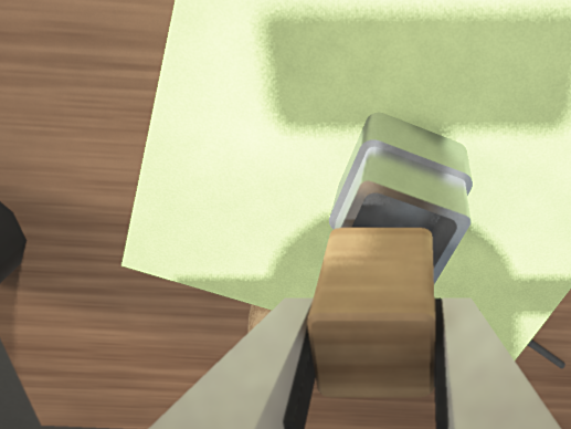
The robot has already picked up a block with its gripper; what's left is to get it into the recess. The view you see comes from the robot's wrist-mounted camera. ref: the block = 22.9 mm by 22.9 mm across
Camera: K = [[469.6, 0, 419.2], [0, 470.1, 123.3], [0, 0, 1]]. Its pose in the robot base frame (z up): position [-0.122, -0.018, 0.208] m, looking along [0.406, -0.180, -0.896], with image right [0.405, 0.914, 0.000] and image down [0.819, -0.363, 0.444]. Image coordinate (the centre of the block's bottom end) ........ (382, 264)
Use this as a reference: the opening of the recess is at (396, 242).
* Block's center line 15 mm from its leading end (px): (377, 316)
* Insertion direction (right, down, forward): [0.00, -0.44, 0.90]
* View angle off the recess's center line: 41°
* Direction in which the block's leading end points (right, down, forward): [0.00, -0.44, 0.90]
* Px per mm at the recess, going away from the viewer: 3.2
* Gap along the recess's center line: 6.2 mm
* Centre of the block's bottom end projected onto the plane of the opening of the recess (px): (384, 246)

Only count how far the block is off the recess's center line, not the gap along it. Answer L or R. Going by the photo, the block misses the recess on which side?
L

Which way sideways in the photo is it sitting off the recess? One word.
left

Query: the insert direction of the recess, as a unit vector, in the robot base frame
[0.00, 0.00, -1.00]

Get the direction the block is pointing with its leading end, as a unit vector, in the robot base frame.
[0.00, 0.00, -1.00]

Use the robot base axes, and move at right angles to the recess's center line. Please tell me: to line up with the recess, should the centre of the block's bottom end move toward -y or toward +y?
+y

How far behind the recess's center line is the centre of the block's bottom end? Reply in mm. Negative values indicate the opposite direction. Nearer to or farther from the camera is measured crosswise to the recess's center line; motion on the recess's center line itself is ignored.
1.6

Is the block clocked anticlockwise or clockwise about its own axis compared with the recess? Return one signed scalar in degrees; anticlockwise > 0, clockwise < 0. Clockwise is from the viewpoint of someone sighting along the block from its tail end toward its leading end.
24

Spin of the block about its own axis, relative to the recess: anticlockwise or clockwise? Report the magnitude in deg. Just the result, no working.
24° anticlockwise
